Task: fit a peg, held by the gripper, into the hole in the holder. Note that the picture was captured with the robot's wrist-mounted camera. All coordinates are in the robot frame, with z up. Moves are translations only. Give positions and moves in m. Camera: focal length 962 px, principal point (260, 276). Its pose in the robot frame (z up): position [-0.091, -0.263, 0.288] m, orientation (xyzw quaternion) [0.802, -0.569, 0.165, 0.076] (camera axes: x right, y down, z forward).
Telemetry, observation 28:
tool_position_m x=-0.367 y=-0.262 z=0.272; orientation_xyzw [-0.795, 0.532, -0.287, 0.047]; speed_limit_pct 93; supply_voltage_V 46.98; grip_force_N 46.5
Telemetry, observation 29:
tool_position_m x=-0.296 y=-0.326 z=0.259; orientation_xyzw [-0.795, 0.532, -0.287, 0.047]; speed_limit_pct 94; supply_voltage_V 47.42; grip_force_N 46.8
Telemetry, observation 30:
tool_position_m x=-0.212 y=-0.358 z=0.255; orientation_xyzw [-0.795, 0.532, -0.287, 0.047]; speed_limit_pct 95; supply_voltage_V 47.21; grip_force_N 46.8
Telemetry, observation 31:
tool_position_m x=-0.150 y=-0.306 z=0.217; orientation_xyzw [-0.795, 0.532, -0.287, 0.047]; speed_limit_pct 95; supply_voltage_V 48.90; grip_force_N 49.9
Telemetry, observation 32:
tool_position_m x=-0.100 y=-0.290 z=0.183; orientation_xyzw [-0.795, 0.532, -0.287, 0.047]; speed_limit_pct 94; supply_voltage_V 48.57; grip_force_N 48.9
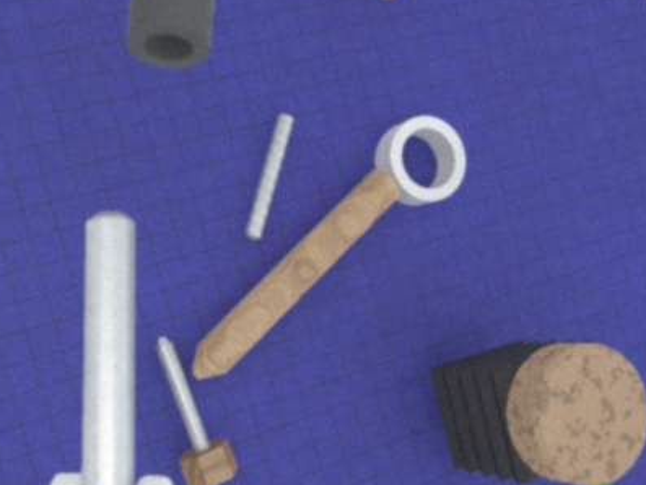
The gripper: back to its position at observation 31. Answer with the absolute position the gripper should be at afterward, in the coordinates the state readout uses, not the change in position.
x=-0.150 y=-0.306 z=0.217
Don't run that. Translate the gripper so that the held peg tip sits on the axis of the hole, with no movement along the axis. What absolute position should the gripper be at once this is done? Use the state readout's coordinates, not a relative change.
x=-0.098 y=-0.293 z=0.189
